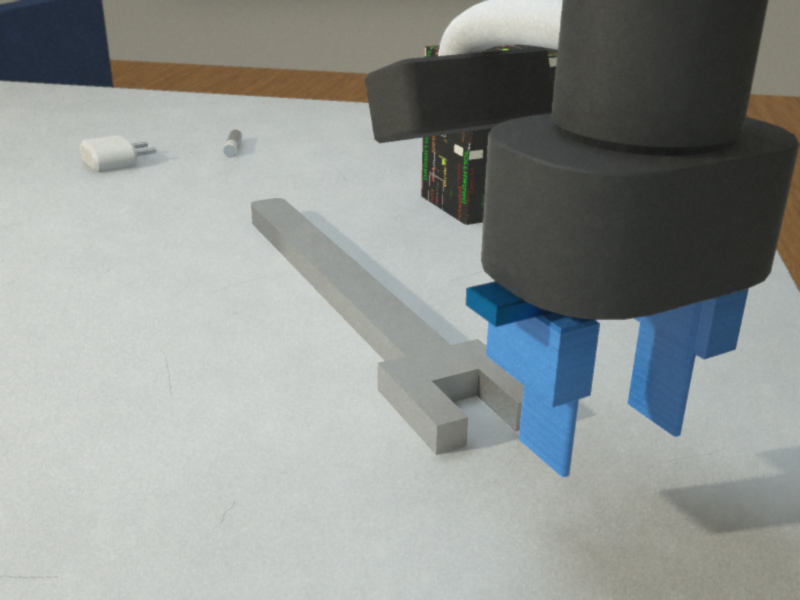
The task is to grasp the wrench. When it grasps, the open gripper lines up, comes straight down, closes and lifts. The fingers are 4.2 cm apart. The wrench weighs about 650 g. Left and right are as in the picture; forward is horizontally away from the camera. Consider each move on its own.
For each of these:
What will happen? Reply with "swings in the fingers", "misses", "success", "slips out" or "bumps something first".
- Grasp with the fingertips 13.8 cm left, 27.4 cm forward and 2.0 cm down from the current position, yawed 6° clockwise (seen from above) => swings in the fingers
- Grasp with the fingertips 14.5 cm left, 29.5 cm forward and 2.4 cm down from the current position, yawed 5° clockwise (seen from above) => misses
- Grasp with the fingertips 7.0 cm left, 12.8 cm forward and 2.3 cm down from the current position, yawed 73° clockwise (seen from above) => bumps something first
